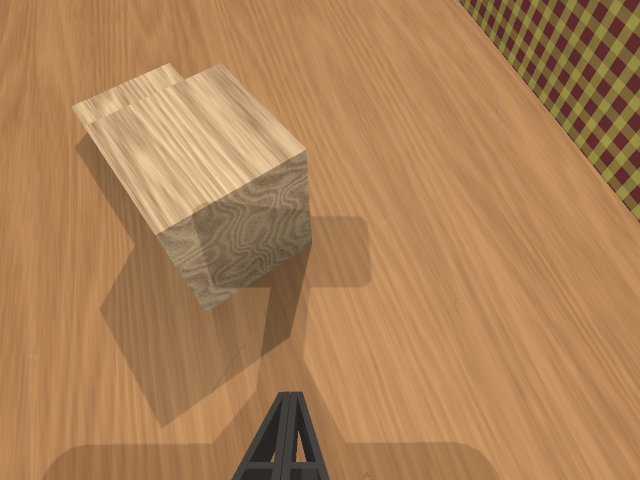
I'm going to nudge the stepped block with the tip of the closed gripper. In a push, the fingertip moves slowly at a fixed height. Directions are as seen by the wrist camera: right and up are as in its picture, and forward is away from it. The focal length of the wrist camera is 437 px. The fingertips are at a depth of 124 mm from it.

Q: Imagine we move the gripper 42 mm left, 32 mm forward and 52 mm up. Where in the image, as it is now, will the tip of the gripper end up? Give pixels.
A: (178, 228)

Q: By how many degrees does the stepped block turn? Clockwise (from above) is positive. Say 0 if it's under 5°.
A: 8
